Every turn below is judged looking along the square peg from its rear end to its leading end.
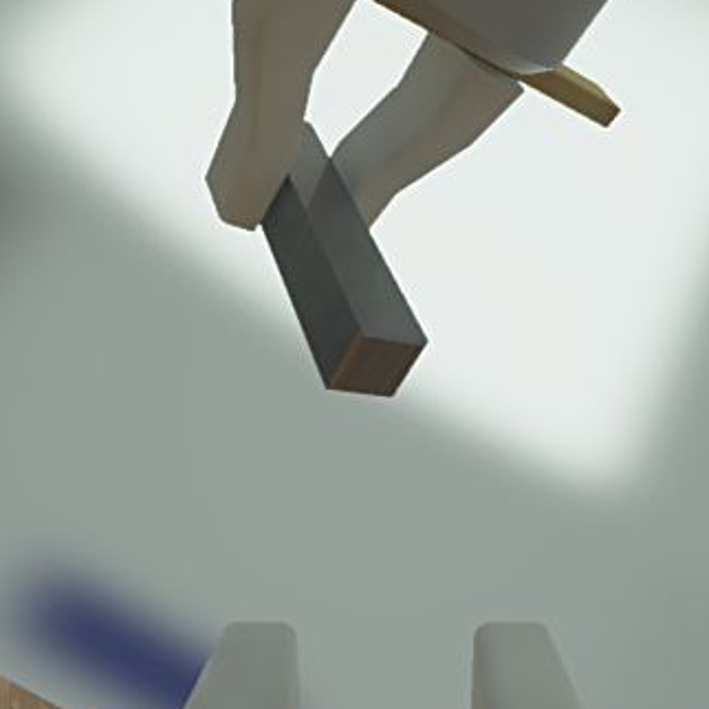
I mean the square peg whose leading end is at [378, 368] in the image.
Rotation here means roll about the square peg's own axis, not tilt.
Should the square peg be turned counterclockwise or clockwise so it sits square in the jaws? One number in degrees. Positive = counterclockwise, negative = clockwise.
+5

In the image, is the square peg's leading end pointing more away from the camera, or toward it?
Toward
